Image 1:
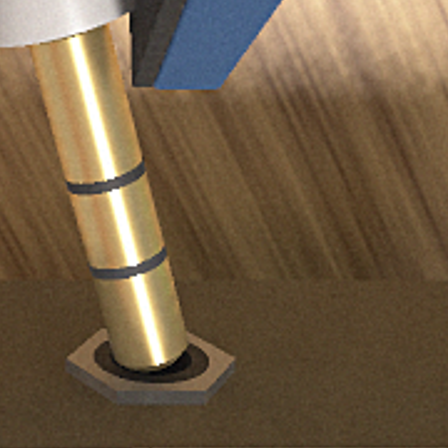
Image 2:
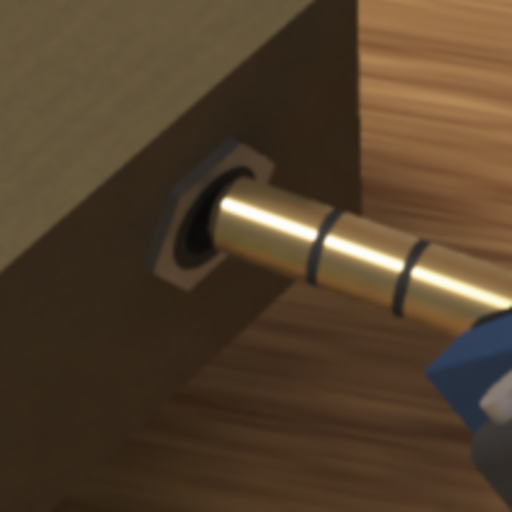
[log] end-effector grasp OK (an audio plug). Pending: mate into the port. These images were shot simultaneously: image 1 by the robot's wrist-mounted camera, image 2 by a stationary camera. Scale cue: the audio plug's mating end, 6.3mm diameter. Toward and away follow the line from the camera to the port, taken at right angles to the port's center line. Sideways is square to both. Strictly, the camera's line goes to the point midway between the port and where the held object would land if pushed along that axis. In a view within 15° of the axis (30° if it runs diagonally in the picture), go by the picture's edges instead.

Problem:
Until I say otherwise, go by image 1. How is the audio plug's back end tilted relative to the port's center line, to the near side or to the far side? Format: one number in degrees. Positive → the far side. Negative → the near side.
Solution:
-3
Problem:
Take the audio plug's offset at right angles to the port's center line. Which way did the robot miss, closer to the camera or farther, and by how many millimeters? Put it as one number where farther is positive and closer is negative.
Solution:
-1.6 mm
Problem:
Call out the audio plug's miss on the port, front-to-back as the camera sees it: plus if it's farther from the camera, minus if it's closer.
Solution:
-1.6 mm
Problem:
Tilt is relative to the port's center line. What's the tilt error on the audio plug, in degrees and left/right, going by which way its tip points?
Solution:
16° right
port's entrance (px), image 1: [151, 358]
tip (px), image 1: [153, 358]
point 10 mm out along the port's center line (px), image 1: [157, 248]
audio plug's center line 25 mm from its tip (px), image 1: [80, 78]
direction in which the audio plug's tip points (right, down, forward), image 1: [0.28, 0.90, 0.34]
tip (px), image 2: [221, 210]
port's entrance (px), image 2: [214, 217]
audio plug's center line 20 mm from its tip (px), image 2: [448, 291]
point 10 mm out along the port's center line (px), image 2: [307, 282]
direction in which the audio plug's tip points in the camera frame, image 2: [-0.92, -0.30, 0.24]
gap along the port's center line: 0.8 mm
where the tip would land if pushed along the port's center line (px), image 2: [214, 205]
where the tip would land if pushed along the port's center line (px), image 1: [153, 366]
